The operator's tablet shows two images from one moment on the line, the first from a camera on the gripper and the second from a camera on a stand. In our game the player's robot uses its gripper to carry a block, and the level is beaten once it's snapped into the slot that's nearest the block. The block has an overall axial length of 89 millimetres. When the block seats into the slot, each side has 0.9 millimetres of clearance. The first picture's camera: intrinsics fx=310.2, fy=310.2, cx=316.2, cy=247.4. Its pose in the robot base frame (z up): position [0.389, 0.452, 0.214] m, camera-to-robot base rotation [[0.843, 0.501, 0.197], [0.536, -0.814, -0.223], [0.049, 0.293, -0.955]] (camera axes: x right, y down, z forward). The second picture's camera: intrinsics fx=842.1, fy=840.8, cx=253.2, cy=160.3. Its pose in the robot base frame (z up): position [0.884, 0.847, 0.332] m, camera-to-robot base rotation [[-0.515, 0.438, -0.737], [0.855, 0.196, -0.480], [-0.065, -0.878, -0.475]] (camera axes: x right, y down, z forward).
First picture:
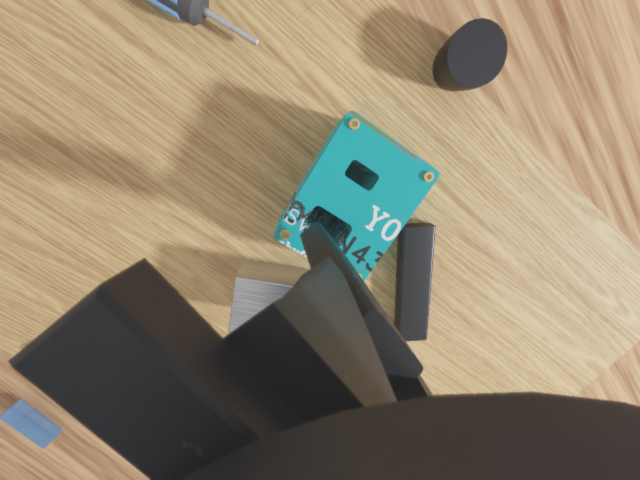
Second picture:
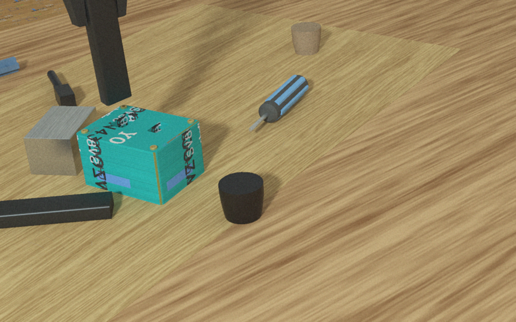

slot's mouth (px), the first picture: [328, 226]
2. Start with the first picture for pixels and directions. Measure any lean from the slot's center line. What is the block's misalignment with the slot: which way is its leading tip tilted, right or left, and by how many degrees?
Left, 5 degrees
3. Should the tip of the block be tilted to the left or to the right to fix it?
The tip should be tilted to the right.
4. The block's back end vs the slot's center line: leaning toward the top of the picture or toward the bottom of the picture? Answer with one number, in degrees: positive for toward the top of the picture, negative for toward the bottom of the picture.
-1
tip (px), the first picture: [322, 244]
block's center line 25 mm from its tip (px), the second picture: [111, 70]
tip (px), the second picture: [116, 98]
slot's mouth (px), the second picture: [125, 120]
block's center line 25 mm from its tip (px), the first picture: [331, 261]
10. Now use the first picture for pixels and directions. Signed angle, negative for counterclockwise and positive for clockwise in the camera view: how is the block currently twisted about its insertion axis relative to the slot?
20°
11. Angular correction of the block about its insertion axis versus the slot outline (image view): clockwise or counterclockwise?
counterclockwise
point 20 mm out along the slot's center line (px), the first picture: [331, 235]
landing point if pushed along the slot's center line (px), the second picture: [119, 118]
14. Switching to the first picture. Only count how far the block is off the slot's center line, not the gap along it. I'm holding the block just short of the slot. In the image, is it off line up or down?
down
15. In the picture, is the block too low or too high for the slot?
It's too low in the picture.
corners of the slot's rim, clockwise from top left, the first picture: [316, 203], [354, 227], [340, 248], [302, 225]
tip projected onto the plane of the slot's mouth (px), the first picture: [320, 236]
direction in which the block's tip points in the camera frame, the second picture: [0.08, 0.83, 0.55]
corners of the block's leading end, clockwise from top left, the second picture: [99, 101], [124, 90], [132, 95], [107, 106]
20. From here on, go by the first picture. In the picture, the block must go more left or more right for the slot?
More right
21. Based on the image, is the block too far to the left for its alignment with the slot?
Yes
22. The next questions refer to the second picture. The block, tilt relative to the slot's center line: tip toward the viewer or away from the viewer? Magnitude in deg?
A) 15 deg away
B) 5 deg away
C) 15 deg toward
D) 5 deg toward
B
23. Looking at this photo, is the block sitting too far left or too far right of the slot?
It's sitting too far left.
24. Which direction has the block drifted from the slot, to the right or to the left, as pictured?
It has drifted to the left.
